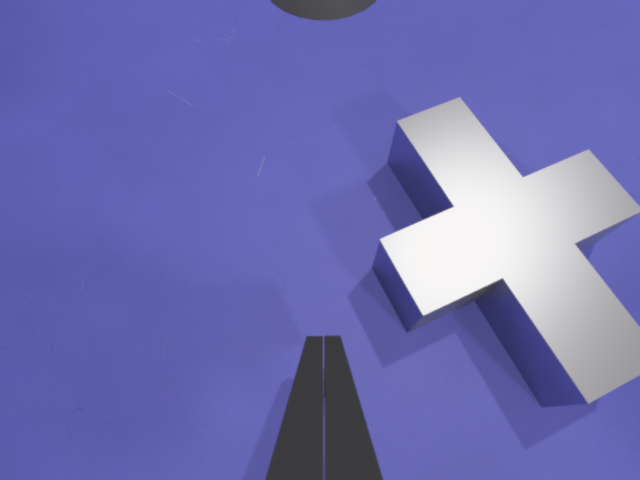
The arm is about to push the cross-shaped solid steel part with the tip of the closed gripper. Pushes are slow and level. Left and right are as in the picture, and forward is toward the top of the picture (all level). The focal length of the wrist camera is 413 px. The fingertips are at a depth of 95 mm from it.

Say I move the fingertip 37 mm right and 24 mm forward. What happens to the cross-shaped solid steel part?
It slides along with almost no turn.

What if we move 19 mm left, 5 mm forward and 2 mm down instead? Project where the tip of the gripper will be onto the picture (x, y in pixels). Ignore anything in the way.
(243, 333)

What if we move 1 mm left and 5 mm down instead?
(320, 357)

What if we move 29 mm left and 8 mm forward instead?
(202, 320)
